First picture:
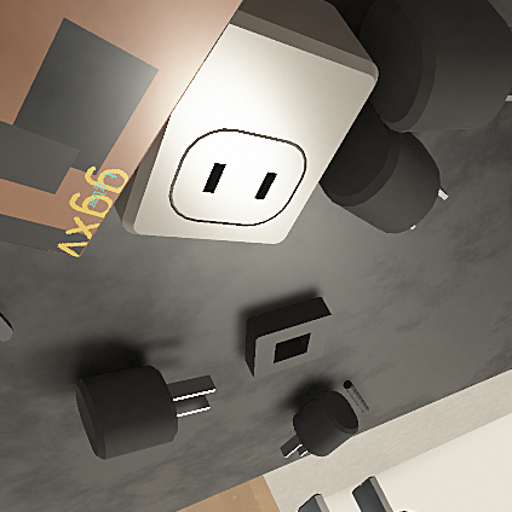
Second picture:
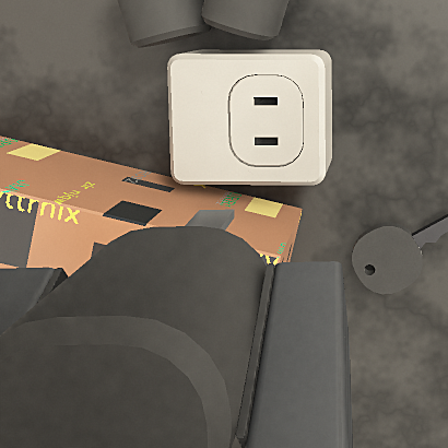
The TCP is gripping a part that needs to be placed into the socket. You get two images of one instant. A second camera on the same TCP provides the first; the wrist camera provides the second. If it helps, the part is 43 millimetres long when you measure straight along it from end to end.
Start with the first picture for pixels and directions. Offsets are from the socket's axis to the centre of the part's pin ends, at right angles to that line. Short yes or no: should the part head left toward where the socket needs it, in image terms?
No
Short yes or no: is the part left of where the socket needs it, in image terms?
Yes
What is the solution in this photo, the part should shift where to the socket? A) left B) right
B
